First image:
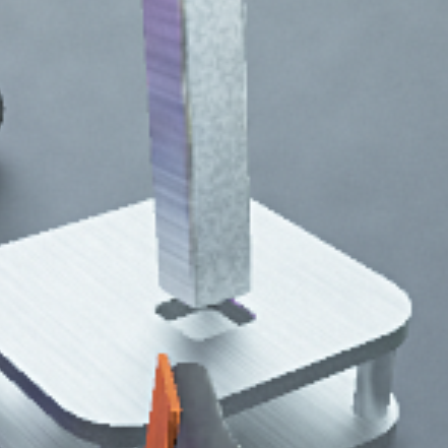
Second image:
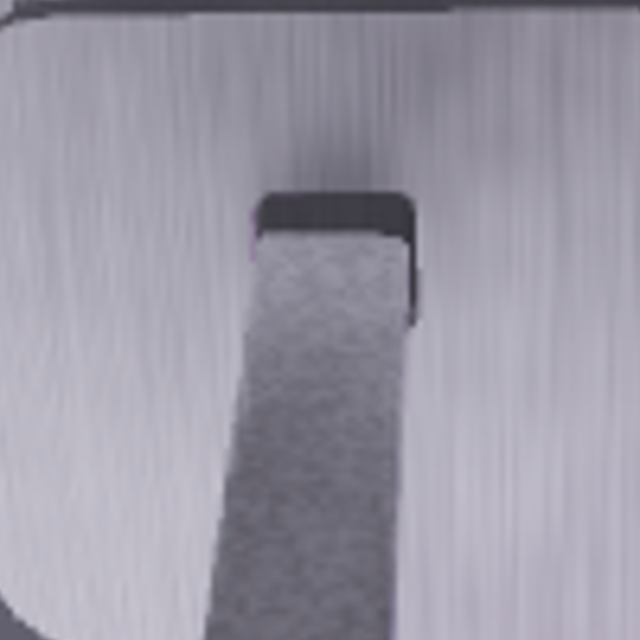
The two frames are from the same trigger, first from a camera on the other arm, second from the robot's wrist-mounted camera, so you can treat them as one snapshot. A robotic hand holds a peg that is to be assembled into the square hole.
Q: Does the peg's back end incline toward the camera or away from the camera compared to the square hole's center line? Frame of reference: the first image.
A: away

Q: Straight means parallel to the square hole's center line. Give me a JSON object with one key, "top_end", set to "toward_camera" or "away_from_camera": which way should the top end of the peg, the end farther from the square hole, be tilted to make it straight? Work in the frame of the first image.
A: {"top_end": "toward_camera"}

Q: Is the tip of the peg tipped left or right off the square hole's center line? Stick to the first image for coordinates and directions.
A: right

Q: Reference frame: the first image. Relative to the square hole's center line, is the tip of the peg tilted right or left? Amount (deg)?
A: right, 4°

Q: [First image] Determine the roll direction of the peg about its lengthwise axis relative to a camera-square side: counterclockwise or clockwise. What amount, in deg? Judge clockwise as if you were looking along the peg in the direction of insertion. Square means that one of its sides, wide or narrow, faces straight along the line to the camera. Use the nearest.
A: counterclockwise, 33°

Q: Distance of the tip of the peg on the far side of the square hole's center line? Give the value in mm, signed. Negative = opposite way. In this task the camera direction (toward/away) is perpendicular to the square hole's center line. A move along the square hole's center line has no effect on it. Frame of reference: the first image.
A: 0.1
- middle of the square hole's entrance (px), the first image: (204, 312)
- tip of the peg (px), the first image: (205, 291)
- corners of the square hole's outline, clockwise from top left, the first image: (151, 307), (212, 286), (258, 317), (195, 340)
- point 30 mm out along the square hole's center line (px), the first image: (211, 100)
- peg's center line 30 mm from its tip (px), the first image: (195, 68)
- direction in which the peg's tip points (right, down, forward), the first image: [0.09, 0.87, 0.48]
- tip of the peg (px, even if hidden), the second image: (333, 290)
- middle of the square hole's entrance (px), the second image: (337, 266)
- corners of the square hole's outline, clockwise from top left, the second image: (254, 196), (415, 194), (419, 335), (263, 336)
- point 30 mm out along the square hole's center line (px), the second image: (307, 525)
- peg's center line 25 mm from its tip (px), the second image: (311, 549)
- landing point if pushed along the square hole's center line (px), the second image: (336, 267)
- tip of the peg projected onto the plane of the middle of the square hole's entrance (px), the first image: (204, 312)

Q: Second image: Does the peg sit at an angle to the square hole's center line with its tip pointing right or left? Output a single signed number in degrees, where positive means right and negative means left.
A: -1
